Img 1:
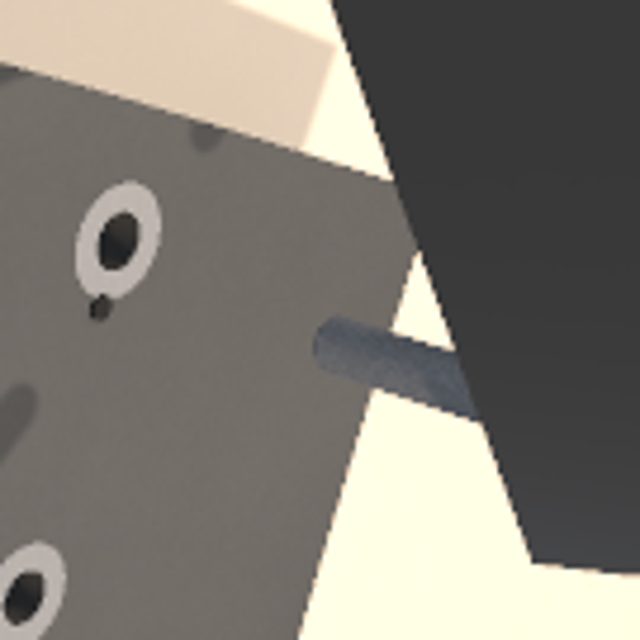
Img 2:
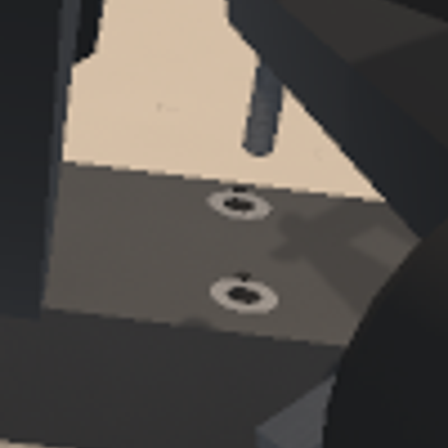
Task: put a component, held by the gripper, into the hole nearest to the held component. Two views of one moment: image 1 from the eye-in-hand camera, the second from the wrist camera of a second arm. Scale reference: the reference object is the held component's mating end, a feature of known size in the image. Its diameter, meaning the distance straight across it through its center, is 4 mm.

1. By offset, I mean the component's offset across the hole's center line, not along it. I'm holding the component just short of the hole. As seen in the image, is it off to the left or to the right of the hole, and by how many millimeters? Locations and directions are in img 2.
To the left, 1.6 mm
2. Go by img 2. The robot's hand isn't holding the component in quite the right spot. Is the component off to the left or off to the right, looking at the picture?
It's off to the left.
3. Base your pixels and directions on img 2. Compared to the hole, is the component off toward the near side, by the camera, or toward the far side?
Toward the far side, 1.7 mm.
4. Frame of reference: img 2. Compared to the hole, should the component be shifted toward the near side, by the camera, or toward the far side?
Toward the near side, 1.7 mm.
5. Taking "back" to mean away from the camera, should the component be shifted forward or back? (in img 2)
forward
